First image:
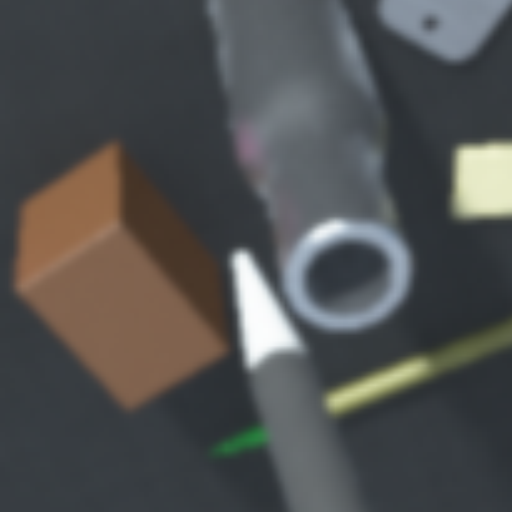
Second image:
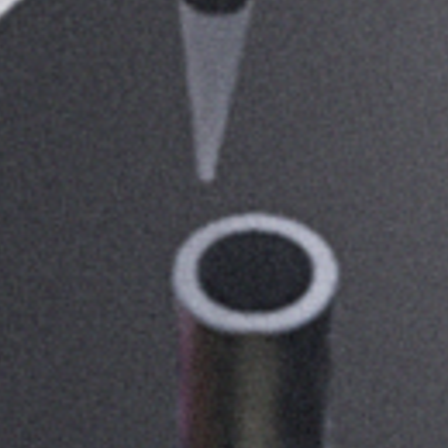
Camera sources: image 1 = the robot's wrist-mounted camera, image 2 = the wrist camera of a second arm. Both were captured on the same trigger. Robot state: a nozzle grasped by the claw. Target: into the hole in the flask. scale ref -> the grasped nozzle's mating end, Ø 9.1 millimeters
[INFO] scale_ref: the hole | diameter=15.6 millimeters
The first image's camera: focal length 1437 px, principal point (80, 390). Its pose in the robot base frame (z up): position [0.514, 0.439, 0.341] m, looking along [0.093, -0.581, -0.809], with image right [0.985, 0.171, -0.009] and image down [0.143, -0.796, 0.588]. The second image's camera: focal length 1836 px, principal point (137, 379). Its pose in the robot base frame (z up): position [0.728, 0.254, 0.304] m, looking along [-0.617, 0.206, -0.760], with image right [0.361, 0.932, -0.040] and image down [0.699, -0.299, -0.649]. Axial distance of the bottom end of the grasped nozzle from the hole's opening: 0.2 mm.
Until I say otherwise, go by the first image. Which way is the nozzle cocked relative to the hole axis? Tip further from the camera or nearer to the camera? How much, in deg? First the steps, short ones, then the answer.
Tip at (241, 257)
50 mm back along its center line: (305, 440)
If it were straight, that would be at (270, 441)
The difference has a component of 7.1 px further from the camera
At about 5.61 px/mm, that's 7.1 / 5.61 = 1.3 mm
Its tail end leans asin(1.3 / 50) = 1° that way, so its tip points nearer to the camera
=> 1 deg nearer
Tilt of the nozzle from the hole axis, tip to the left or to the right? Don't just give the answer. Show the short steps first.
Tip at (241, 257)
50 mm back along its center line: (305, 440)
If it were straight, that would be at (270, 441)
The difference has a component of 33.5 px to the right
At about 7.23 px/mm, that's 33.5 / 7.23 = 4.6 mm
Its tail end leans asin(4.6 / 50) = 5° that way, so its tip points to the left
=> left
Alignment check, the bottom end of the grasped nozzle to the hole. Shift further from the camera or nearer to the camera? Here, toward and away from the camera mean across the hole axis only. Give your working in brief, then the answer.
The first image: tip at (241, 257), hole at (348, 278)
The second image: tip at (205, 175), hole at (255, 271)
Let g be the gap along the axis, d the offset away from the first image's camera, and s the offset to the right in the first image
s ≈ -16.6 mm
In the first image it looks -8.1 mm out along the axis: 0.54 g + 0.84 d + 0.05 s = -8.1
In the second image it looks 12.8 mm out along the axis: 0.69 g - 0.55 d - 0.47 s = 12.8
Solving: g = 0.2 mm, d = -8.8 mm
=> further
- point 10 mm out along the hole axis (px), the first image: (357, 310)
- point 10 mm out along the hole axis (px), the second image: (255, 215)
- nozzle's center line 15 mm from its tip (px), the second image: (210, 96)
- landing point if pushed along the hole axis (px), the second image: (205, 176)
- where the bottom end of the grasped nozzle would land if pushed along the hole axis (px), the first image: (241, 256)
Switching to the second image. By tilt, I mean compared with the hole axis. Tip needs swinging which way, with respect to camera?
Toward the camera.
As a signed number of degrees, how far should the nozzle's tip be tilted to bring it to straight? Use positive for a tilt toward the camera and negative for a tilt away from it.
+5°
